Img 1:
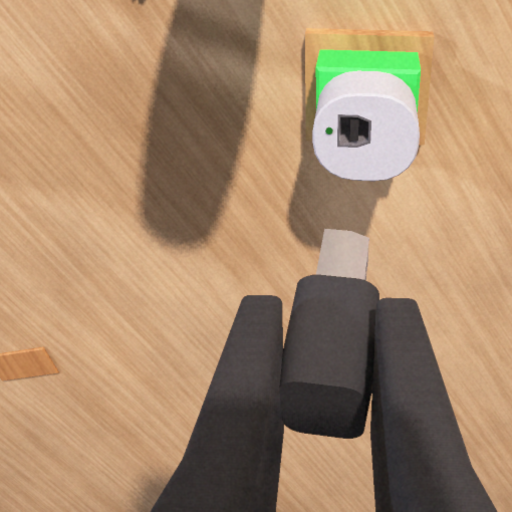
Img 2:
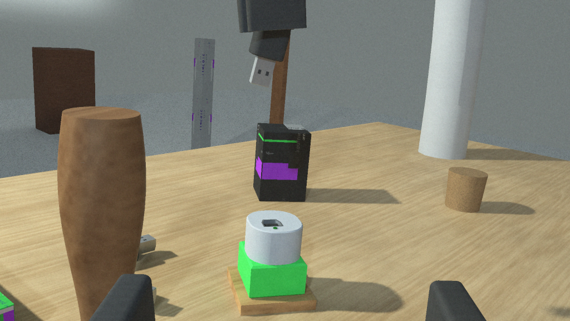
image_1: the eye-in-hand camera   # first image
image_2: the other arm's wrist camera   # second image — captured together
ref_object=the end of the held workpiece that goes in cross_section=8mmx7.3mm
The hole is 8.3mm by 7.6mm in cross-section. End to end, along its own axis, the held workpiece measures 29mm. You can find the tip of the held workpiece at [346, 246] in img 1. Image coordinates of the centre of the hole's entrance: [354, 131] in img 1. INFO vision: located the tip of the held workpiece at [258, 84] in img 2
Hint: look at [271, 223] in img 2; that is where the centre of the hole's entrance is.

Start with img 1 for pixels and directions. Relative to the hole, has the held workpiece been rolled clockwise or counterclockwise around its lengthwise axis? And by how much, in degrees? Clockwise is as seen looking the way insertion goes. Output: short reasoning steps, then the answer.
Across its leading end, its midline runs from [325, 244] to [368, 248]
Matched to the hole, that would run from [325, 244] to [368, 248]
So it's rolled about 0°
Final answer: 0°

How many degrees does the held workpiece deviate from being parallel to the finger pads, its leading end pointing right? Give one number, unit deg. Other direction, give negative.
7

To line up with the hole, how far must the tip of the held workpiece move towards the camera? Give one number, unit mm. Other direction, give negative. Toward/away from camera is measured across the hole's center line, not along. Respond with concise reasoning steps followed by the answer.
Img 1: leading end at [346, 246], hole at [354, 131]
Img 2: leading end at [258, 84], hole at [271, 223]
Let g be the gap along the axis, d the offset away from img 1's camera, and s the offset to the right in img 1
s ≈ 0.0 mm
In img 1 it looks 19.1 mm out along the axis: 0.45 g + 0.9 d = 19.1
In img 2 it looks 59.3 mm out along the axis: 0.93 g + 0.09 d + 0.36 s = 59.3
Solving: g = 64.8 mm, d = -11.2 mm
Final answer: -11.2

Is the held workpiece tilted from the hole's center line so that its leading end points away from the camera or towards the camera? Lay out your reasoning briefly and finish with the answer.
If it were straight, the held workpiece would be seen about 37° from end-on
It's seen about 48° from end-on
Its back end leans 48 - 37 = 11° away from the camera, so its leading end points towards the camera
Final answer: Towards

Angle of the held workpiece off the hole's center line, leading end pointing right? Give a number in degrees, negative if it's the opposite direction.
4

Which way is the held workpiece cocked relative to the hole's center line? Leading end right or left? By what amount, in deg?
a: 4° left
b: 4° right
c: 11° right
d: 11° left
b
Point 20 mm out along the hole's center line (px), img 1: [351, 169]
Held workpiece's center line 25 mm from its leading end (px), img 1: [326, 382]
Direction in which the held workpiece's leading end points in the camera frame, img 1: [0.14, -0.62, 0.77]
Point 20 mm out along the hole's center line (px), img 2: [274, 182]
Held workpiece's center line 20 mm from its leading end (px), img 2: [270, 38]
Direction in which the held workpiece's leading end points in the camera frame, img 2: [-0.27, 0.93, 0.26]
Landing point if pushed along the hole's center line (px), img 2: [248, 223]
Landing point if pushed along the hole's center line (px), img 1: [356, 93]

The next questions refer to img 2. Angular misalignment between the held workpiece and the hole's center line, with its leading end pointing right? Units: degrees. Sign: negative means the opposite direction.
-11
